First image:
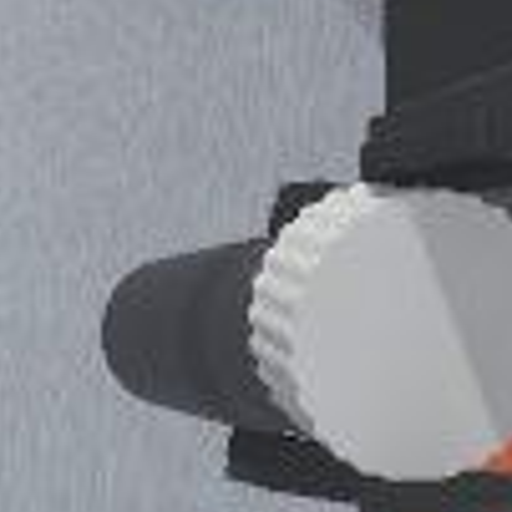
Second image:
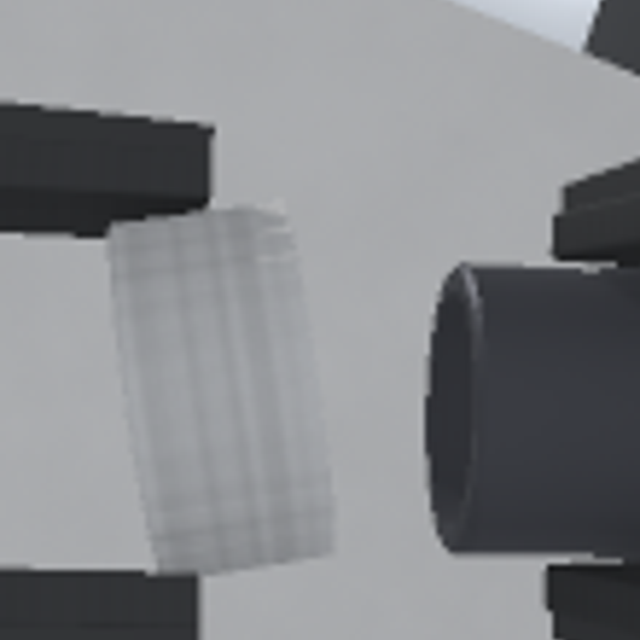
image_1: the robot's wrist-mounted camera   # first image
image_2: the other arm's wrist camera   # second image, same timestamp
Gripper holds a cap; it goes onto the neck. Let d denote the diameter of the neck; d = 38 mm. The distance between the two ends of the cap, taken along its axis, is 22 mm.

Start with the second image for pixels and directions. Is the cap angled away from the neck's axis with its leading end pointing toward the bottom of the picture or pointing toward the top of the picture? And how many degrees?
up, 10 degrees
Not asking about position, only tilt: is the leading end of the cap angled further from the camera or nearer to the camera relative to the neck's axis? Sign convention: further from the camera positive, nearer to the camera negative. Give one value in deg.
0
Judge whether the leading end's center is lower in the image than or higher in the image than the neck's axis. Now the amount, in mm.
higher, 3.5 mm
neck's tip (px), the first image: (333, 336)
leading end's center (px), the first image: (378, 316)
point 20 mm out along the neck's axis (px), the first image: (379, 337)
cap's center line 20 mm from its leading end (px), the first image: (428, 337)
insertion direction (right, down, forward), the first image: [-0.46, 0.00, 0.89]
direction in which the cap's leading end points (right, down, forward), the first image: [-0.42, -0.17, 0.89]
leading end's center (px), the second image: (303, 378)
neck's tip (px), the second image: (449, 409)
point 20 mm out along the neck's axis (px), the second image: (294, 405)
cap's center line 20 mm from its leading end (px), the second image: (148, 402)
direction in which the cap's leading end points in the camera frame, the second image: [0.94, -0.15, 0.32]
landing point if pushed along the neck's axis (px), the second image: (449, 382)
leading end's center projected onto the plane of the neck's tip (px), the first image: (335, 317)
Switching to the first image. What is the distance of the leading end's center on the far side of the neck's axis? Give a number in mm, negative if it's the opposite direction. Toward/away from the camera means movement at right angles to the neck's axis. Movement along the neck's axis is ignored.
0.3
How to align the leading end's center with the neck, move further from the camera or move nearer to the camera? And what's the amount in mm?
nearer, 0.3 mm
